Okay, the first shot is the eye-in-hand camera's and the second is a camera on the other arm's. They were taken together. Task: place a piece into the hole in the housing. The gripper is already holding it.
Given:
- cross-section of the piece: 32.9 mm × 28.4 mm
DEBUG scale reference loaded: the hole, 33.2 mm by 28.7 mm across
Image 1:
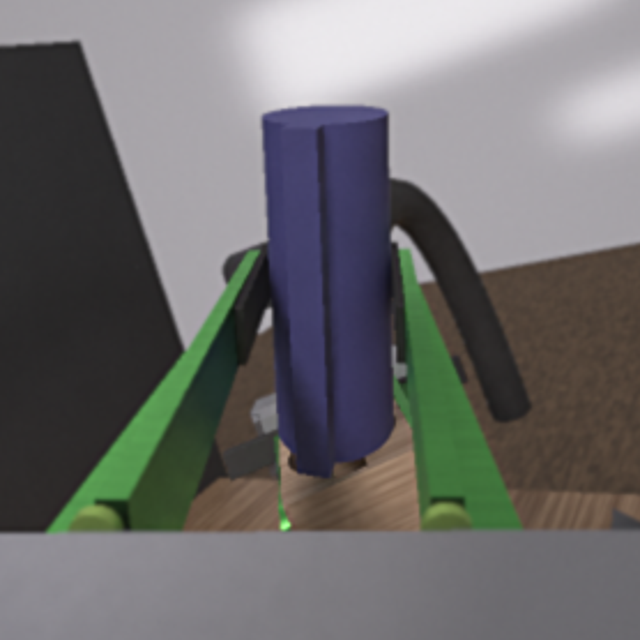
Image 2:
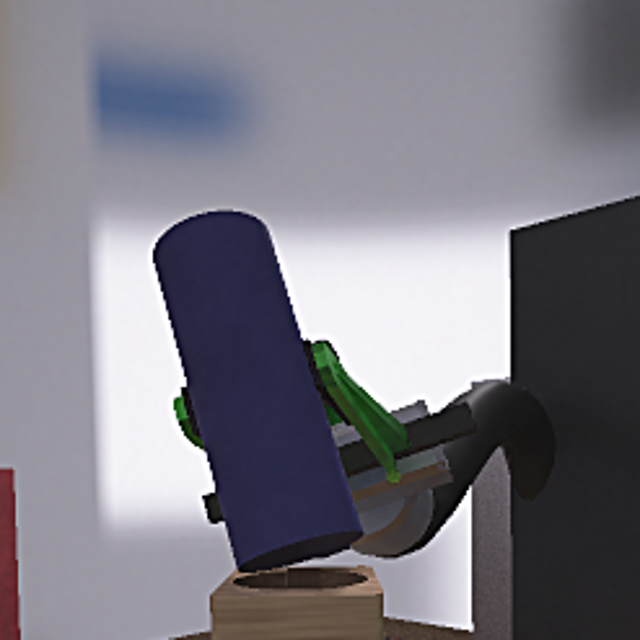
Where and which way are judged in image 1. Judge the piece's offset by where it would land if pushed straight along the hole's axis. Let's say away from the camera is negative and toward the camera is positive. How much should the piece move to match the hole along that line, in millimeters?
-3.2 mm

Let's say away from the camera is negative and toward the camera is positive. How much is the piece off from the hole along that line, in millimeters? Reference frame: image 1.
+3.2 mm

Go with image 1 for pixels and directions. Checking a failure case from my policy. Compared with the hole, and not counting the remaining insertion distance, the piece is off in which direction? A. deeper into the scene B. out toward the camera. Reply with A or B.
B

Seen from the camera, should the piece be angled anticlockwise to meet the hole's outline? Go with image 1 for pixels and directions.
Yes

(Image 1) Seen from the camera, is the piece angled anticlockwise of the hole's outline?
No

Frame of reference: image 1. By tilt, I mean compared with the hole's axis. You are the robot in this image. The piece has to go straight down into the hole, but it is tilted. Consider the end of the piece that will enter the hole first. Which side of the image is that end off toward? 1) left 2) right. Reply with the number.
1

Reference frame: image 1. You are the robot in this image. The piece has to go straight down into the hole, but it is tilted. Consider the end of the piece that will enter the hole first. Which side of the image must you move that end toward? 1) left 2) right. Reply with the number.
2

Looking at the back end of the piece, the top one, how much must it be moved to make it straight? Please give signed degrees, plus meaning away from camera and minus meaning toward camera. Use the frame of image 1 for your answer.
+16°

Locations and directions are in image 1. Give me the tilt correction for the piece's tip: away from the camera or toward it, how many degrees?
Toward the camera, 16°
